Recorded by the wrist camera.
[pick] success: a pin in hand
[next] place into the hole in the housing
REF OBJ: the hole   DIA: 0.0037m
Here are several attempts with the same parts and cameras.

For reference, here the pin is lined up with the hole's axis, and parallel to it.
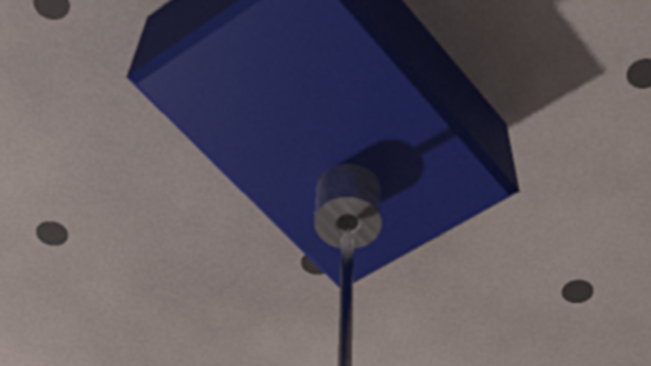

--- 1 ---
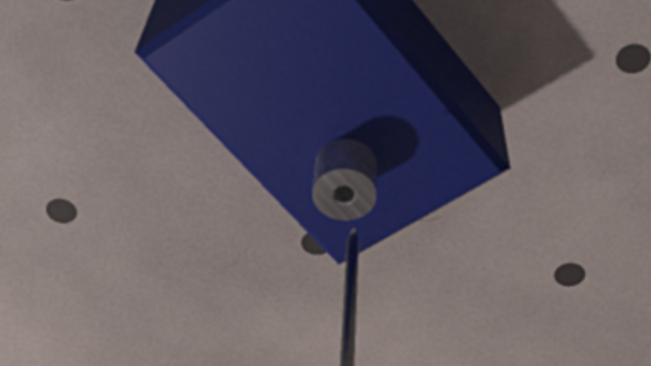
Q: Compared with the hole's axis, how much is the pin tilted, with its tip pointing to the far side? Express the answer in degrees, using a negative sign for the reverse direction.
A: -1
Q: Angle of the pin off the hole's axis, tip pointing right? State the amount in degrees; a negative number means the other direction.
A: 0
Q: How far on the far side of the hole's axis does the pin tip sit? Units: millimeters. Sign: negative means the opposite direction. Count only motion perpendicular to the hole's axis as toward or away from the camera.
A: -0.5
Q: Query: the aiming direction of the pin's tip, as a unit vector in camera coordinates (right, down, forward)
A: [0.05, -0.47, 0.88]

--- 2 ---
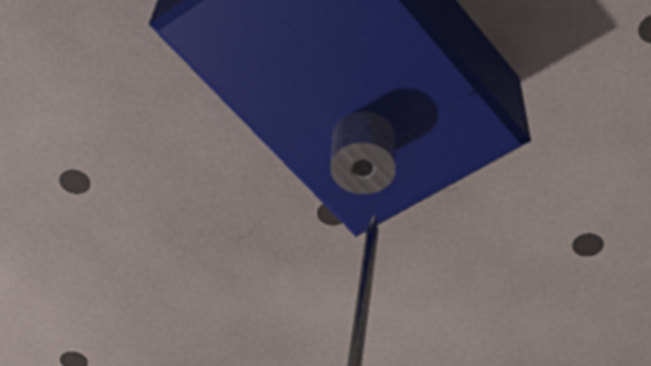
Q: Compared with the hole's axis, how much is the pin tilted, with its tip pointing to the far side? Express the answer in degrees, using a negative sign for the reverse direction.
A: -5
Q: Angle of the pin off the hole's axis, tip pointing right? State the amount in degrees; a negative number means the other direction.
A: 5
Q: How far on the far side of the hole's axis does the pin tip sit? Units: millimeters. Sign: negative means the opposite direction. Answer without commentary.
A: 1.6
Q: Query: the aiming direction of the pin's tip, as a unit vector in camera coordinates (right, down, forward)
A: [0.13, -0.55, 0.82]

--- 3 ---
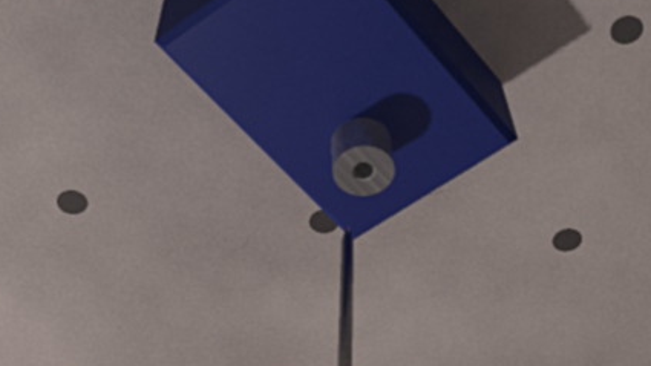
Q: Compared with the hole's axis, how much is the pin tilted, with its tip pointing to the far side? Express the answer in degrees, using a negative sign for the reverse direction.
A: 0
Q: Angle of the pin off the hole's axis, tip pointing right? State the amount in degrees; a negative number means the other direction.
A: 3
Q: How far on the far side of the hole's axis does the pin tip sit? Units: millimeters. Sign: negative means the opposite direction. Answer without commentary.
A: -1.6
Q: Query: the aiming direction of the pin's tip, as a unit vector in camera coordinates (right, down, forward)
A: [0.03, -0.47, 0.88]

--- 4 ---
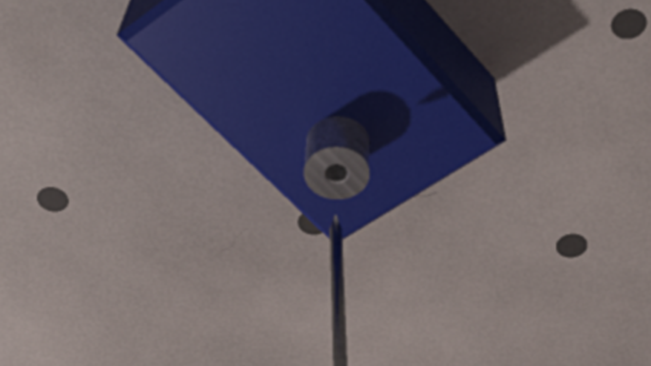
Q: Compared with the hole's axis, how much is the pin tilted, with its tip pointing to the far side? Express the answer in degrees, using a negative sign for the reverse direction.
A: -5
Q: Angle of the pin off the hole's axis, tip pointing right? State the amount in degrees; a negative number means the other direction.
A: -3
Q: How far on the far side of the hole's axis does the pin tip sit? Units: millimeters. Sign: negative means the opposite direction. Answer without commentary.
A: 2.2
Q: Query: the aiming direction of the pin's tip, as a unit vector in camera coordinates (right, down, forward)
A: [-0.02, -0.55, 0.84]

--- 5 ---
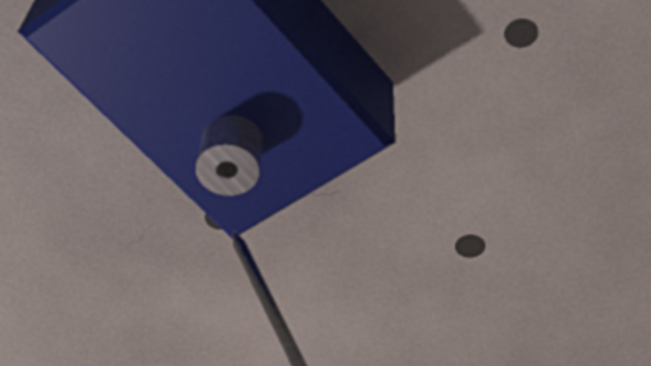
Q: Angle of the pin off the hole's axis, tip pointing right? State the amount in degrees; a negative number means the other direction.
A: -25
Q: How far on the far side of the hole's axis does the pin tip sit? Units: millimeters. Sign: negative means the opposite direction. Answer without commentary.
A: -0.8
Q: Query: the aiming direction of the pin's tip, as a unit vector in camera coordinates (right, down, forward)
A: [-0.39, -0.47, 0.79]

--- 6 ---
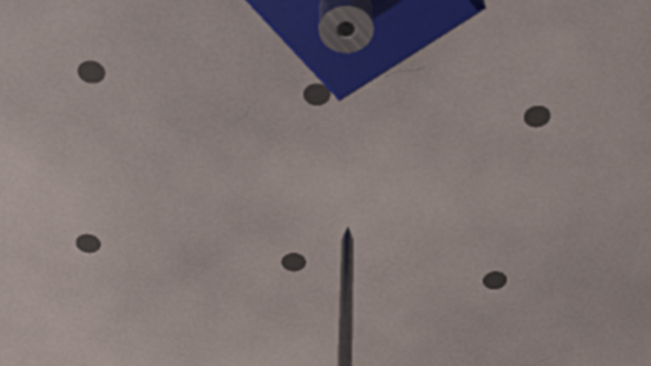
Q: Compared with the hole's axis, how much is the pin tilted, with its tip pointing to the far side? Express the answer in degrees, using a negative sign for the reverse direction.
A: 0
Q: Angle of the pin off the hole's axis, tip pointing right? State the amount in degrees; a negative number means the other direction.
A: 2
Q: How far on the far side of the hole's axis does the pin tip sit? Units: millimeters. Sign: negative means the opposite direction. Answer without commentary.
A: 6.9
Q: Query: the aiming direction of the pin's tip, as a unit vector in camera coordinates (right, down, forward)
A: [0.03, -0.47, 0.88]

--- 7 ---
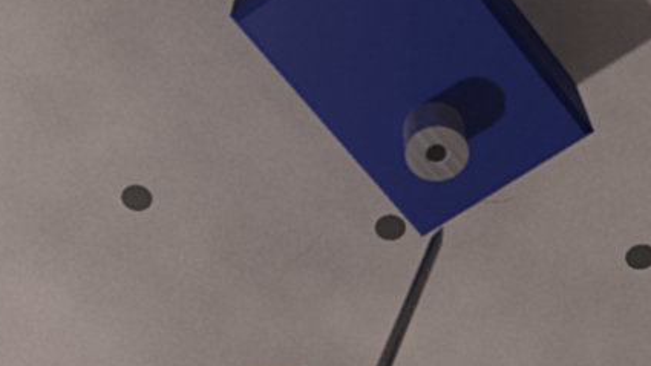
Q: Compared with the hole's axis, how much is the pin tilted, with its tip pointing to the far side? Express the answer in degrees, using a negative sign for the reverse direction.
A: -8
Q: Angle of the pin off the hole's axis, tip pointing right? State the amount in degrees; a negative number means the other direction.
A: 22
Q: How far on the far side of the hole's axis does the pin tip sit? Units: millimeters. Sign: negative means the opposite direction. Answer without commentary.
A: 2.5
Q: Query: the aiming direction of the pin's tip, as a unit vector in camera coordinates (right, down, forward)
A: [0.37, -0.51, 0.78]
